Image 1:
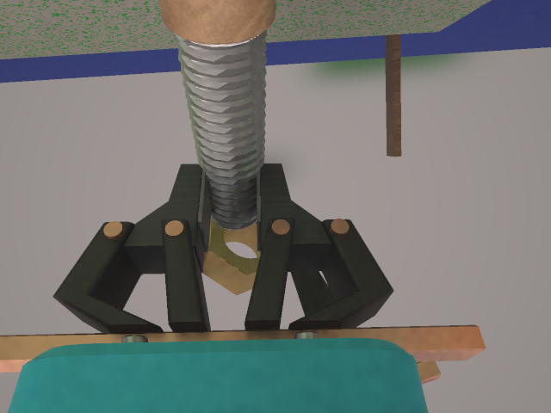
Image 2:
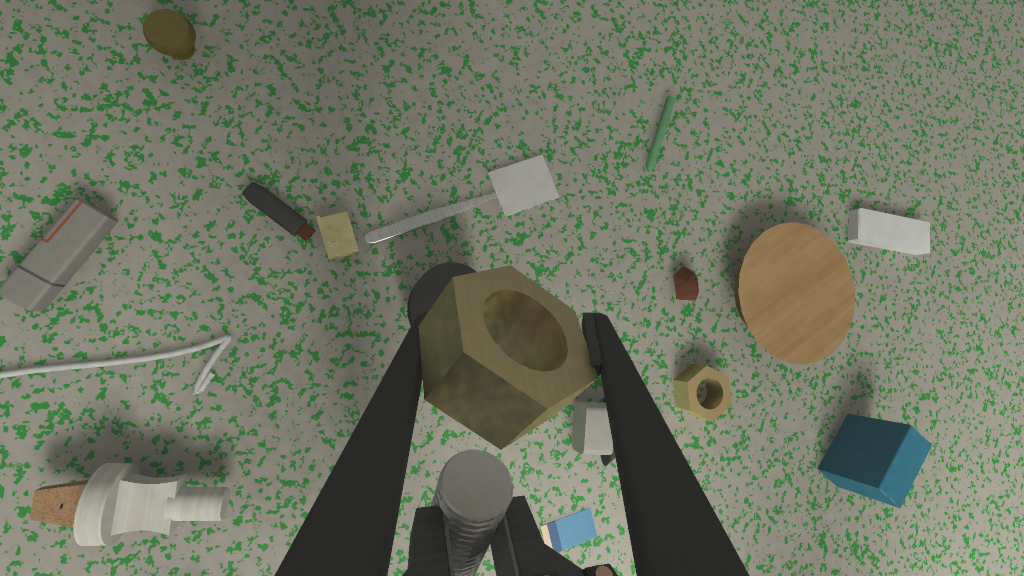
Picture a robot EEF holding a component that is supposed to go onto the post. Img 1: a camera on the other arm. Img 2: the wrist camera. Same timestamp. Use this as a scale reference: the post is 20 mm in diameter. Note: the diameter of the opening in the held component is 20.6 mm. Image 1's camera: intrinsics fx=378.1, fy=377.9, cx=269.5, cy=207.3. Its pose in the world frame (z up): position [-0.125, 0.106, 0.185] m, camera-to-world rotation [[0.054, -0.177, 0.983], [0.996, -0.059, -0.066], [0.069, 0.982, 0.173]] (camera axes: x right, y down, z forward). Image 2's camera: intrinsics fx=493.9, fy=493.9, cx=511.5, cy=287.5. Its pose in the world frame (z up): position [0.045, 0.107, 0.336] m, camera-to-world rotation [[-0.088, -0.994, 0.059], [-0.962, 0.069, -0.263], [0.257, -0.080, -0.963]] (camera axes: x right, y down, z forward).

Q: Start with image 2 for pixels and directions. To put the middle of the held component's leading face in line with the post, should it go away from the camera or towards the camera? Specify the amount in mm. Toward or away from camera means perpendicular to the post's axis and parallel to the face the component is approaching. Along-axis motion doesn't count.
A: 6 mm towards
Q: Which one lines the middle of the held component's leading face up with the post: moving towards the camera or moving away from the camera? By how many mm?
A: 6 mm towards
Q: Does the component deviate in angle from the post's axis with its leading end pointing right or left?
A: Left
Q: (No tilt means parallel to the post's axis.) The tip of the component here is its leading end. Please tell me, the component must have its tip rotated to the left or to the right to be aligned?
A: To the right.
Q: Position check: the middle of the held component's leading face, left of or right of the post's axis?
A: Left
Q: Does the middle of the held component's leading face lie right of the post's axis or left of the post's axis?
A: Left
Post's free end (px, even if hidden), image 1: (235, 207)
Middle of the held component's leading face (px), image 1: (246, 238)
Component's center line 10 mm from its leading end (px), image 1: (240, 251)
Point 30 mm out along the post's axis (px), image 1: (239, 251)
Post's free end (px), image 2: (477, 481)
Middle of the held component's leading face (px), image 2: (486, 372)
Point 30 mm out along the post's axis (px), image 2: (502, 414)
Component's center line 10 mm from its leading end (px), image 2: (509, 347)
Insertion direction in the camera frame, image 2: [-0.23, 0.74, 0.63]
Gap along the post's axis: 34 mm
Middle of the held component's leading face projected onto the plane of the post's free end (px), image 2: (461, 452)
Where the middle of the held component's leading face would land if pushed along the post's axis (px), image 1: (244, 188)
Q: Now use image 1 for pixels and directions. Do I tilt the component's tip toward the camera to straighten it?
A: Yes.
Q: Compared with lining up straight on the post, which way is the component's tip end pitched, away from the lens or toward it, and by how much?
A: Away from the lens, 4°
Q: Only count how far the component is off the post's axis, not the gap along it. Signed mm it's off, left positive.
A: -3 mm
